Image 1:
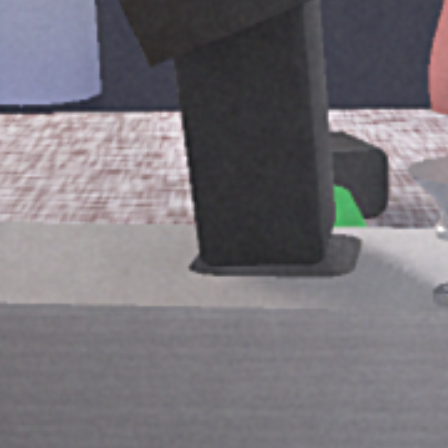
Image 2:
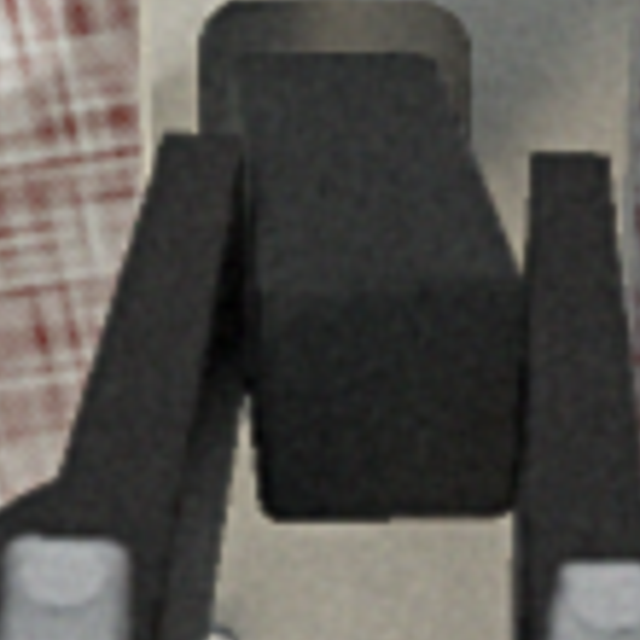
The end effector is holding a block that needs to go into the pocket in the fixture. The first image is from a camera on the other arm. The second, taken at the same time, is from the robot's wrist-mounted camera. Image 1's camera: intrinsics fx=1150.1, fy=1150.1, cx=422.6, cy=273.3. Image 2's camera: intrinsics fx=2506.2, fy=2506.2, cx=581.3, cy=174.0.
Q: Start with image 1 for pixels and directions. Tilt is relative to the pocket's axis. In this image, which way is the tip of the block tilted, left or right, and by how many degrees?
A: Right, 4 degrees

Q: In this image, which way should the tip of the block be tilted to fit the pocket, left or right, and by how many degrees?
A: Left, 4 degrees

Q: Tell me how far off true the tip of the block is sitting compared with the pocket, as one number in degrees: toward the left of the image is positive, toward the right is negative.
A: -4°

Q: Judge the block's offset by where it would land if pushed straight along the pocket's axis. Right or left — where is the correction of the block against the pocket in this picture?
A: Right

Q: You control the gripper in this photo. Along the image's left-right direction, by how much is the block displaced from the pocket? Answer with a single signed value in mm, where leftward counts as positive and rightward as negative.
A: +1.1 mm

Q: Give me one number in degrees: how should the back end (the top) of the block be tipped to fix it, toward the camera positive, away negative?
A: -8°
